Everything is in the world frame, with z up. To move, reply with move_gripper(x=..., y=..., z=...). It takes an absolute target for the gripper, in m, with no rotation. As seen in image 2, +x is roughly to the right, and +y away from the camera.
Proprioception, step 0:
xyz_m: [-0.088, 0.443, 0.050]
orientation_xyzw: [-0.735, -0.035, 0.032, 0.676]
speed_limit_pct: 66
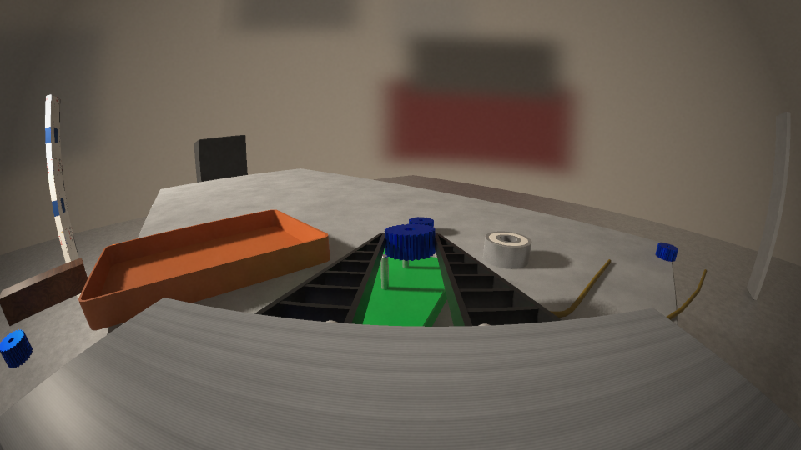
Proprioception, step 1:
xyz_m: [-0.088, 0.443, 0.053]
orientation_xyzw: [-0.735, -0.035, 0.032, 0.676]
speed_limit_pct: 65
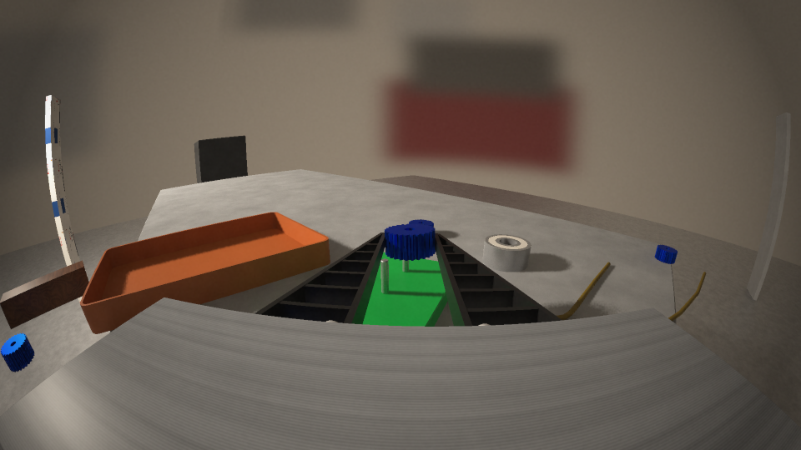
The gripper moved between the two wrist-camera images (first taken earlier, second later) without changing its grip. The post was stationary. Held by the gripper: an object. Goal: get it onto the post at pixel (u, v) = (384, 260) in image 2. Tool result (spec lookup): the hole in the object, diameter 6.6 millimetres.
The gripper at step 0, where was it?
[-0.088, 0.443, 0.050]
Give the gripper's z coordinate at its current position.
0.053 m
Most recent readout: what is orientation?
[-0.735, -0.035, 0.032, 0.676]
